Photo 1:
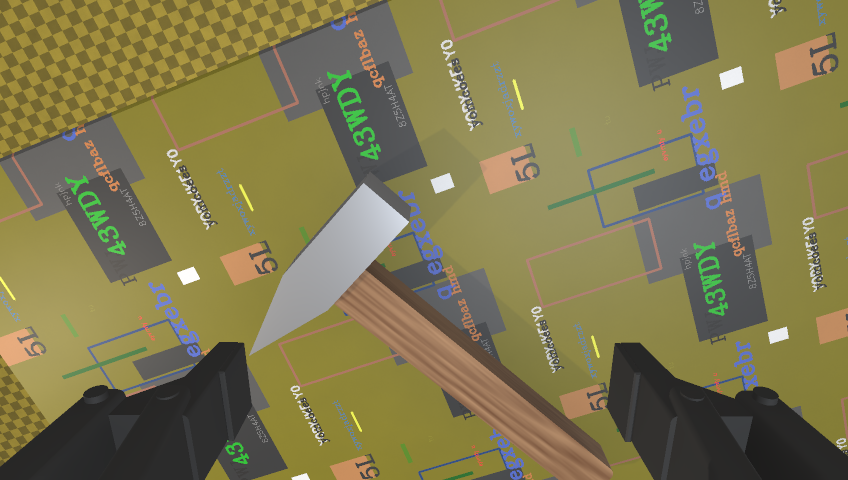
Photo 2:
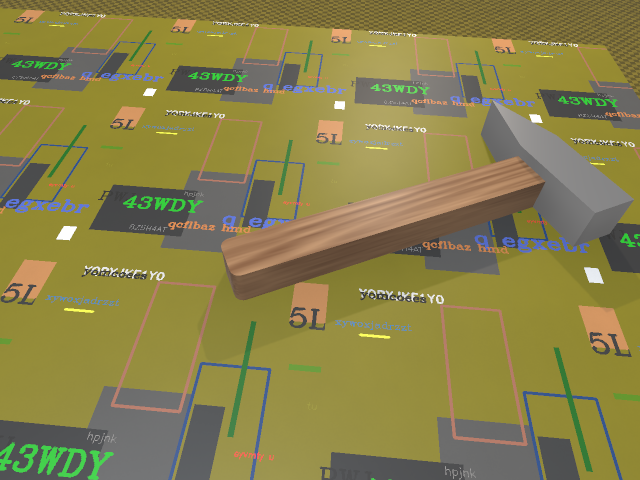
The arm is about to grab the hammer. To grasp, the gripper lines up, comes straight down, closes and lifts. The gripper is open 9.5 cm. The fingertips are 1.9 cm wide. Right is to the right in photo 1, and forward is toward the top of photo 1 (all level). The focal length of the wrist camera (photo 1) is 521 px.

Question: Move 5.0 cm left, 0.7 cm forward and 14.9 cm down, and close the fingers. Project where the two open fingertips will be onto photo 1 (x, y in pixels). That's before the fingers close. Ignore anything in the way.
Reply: [245, 206] and [423, 206]

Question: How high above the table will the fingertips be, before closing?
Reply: 1.4 cm

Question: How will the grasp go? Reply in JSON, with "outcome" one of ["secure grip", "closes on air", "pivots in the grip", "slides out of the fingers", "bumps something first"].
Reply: {"outcome": "pivots in the grip"}

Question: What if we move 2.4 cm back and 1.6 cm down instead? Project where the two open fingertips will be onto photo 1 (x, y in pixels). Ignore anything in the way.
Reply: [274, 412] and [583, 412]

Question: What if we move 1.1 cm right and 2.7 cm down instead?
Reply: [312, 326] and [617, 327]
